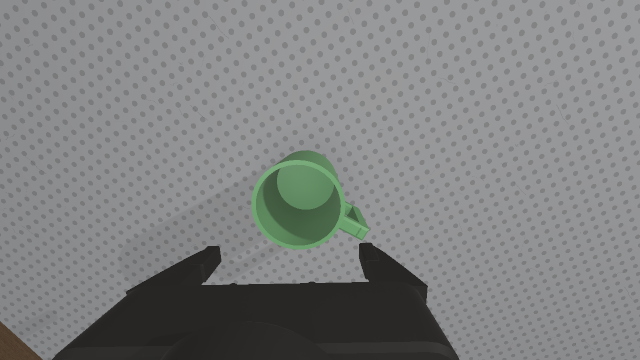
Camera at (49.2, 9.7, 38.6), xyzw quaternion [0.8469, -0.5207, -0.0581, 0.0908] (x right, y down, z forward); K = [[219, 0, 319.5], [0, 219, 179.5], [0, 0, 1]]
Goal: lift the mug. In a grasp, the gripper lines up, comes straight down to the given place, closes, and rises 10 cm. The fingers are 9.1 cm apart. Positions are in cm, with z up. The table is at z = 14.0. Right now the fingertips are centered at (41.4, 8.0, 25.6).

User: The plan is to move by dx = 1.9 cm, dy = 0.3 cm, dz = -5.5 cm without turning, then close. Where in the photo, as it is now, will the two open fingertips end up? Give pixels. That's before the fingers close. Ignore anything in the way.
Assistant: (253, 201) and (356, 199)

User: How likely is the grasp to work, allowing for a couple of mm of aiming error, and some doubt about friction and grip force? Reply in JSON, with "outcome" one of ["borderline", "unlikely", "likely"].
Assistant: {"outcome": "likely"}
